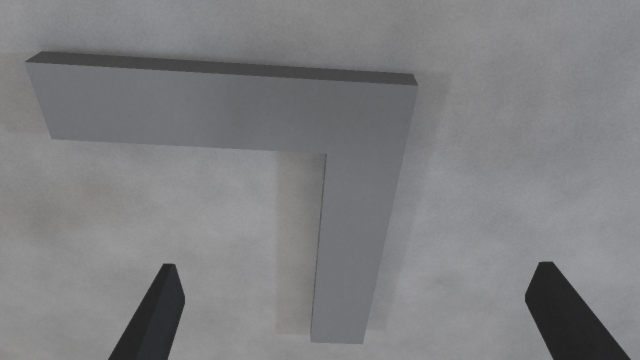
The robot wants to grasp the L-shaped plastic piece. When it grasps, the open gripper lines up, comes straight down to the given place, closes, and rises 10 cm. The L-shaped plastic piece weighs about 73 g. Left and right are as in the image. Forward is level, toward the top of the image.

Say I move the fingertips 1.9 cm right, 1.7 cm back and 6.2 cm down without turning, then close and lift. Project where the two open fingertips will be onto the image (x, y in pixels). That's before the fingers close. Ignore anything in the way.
(273, 193) and (502, 191)

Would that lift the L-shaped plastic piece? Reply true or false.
true

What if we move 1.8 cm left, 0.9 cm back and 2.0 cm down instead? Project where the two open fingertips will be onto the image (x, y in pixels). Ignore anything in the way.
(147, 250) and (442, 248)

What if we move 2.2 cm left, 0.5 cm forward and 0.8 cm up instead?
(78, 294) and (462, 292)
